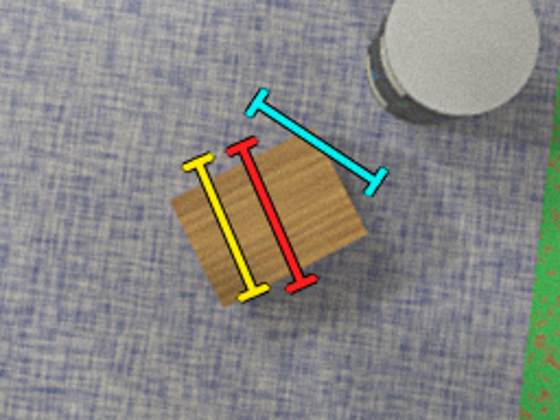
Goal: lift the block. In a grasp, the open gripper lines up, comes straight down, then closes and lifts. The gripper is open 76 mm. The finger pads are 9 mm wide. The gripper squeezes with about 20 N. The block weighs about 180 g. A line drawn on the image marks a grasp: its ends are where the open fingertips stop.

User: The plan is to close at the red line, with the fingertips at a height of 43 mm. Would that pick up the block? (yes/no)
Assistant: yes
